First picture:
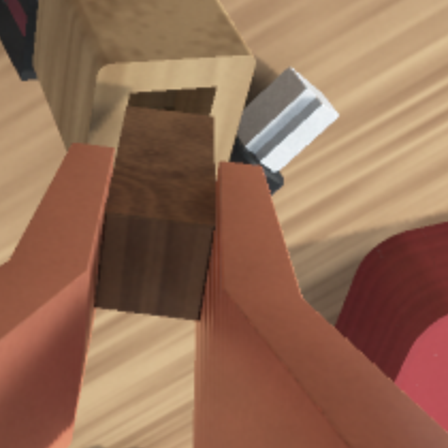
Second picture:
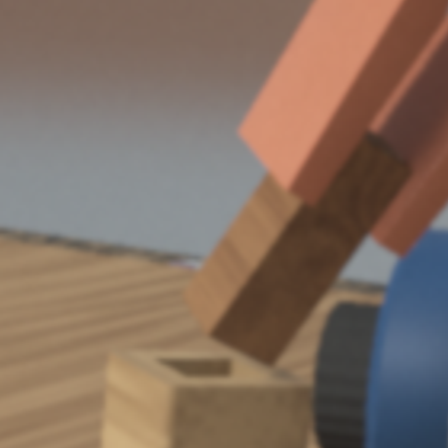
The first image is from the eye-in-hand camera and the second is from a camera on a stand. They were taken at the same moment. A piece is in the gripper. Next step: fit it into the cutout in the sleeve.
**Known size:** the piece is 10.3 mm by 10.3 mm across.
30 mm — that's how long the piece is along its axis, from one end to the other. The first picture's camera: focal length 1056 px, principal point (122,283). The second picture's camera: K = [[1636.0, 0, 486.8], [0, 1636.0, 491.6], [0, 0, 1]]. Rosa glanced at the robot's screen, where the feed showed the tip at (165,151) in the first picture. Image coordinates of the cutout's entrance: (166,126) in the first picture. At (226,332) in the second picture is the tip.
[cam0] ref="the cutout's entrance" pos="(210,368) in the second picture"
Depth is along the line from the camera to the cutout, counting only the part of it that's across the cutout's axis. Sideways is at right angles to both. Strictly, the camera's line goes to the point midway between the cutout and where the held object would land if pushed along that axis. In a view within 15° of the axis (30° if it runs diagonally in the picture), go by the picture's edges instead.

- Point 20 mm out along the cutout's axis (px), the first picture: (222,241)
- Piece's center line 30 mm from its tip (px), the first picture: (153,267)
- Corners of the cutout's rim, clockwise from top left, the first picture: (129,92), (217,86), (199,157), (116,164)
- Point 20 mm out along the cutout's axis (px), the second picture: (225,206)
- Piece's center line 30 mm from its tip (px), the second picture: (366,135)
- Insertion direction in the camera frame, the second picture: [-0.13, 0.96, 0.25]
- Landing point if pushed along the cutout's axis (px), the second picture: (222,368)
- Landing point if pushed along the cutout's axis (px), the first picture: (153,127)

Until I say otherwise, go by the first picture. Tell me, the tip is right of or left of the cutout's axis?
Left

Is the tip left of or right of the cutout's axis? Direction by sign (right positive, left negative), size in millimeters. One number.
-1.4

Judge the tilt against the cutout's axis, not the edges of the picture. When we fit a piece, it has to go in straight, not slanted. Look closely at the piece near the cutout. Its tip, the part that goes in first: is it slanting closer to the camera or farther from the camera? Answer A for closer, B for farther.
B

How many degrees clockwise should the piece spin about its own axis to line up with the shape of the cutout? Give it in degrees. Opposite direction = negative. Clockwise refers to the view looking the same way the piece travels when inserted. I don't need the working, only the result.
0

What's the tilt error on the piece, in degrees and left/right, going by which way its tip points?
11° right

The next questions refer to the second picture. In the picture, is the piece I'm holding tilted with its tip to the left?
Yes

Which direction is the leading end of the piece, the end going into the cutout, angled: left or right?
left
